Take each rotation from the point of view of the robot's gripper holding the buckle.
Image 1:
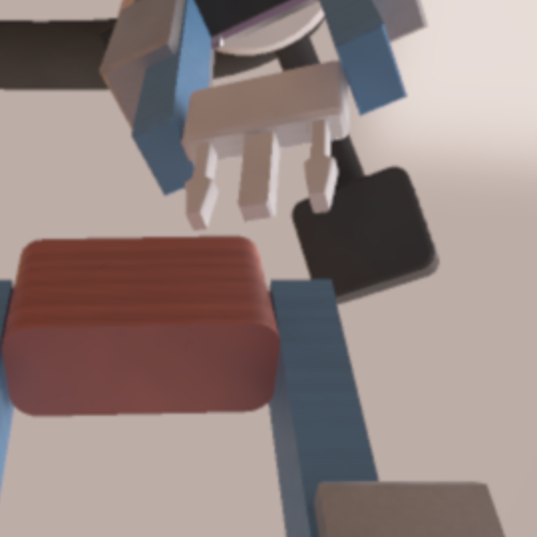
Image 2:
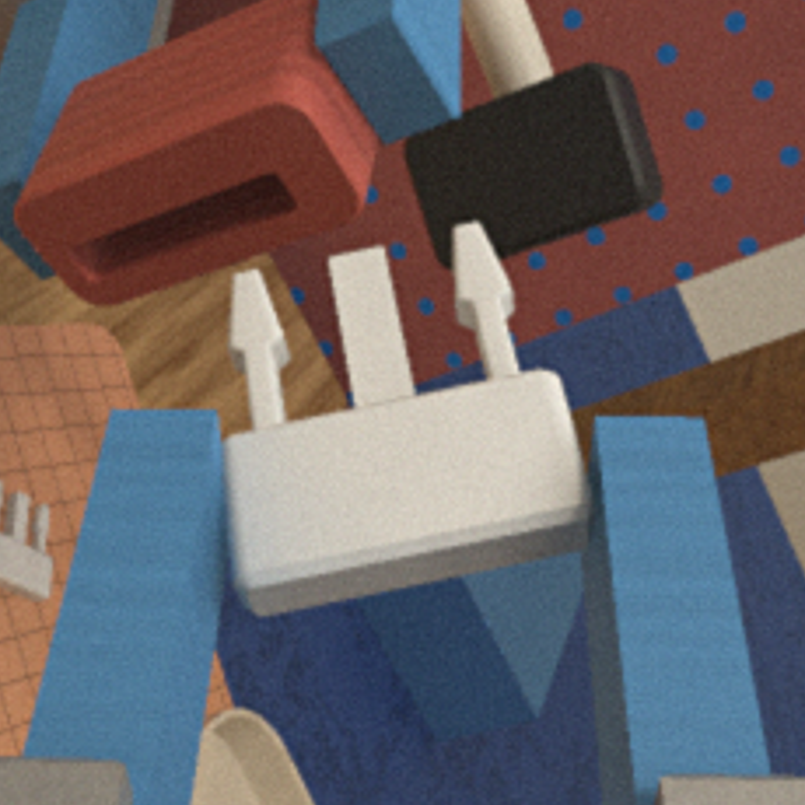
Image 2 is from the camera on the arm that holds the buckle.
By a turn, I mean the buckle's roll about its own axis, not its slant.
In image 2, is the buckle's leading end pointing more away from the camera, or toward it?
away
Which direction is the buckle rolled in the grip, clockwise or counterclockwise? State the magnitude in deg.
counterclockwise, 6.7 deg
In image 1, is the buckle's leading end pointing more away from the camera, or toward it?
toward
